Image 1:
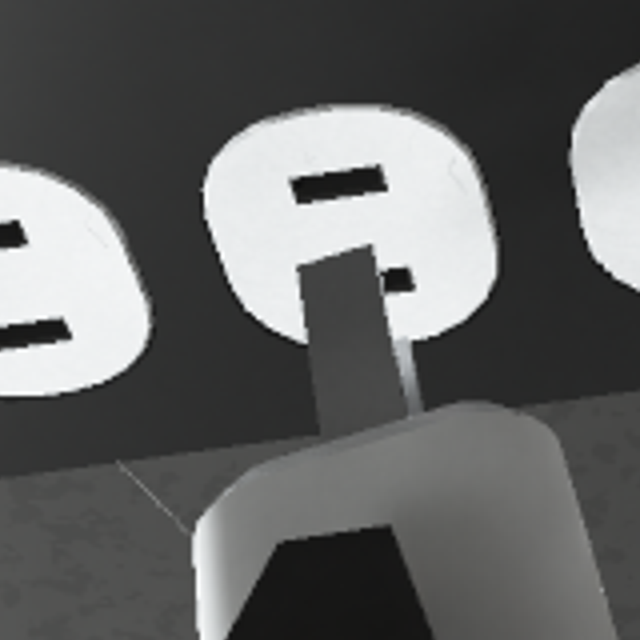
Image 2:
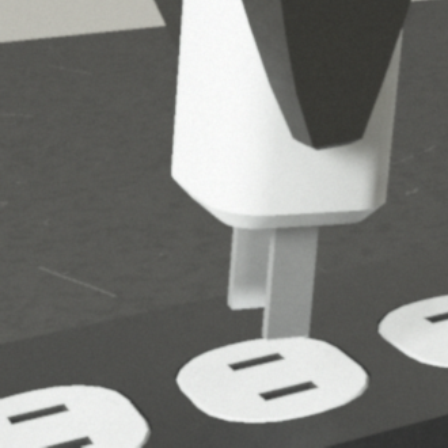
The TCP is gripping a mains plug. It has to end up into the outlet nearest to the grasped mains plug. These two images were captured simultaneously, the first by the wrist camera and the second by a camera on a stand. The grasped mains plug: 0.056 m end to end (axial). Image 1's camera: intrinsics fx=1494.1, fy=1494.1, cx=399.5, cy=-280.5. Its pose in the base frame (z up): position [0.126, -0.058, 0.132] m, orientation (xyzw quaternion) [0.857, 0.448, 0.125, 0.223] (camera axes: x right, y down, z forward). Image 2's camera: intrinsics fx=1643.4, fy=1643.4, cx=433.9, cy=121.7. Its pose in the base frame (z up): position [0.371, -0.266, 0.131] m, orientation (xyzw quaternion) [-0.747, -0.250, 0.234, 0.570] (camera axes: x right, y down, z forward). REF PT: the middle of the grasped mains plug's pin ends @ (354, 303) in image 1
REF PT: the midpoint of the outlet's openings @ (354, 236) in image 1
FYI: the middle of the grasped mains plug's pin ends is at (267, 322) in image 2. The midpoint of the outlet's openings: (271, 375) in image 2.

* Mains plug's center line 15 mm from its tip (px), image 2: (275, 220)
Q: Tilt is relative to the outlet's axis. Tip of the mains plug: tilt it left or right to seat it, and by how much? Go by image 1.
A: Right by 9°
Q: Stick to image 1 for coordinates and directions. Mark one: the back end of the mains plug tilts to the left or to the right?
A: right
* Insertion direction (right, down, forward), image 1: [-0.02, -0.49, 0.87]
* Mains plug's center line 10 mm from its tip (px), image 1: (374, 413)
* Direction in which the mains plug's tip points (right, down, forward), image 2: [-0.10, 0.97, 0.23]
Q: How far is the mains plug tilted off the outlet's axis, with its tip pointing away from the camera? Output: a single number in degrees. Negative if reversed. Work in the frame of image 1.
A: -2
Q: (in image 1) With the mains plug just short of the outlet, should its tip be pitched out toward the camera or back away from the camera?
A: Back away from the camera
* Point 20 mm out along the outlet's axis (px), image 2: (259, 241)
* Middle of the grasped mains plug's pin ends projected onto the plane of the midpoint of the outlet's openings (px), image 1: (355, 229)
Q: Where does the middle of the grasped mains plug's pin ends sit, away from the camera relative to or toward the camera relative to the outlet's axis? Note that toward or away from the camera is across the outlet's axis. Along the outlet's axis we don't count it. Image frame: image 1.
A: Toward
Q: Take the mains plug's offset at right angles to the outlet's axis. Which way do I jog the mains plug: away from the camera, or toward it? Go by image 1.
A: away
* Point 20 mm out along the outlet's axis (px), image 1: (351, 447)
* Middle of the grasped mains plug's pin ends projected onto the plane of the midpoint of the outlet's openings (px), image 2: (272, 373)
